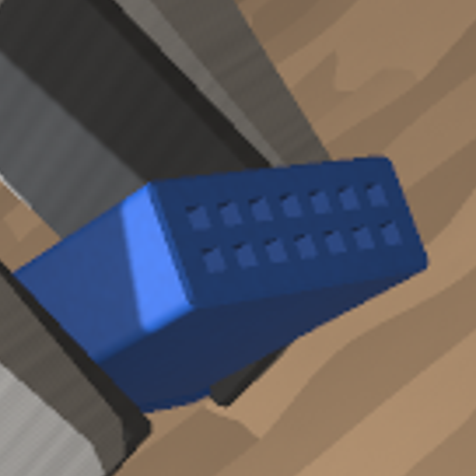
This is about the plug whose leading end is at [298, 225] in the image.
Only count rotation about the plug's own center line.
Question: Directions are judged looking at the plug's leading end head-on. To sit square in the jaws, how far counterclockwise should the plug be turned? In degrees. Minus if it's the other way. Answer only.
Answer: 19
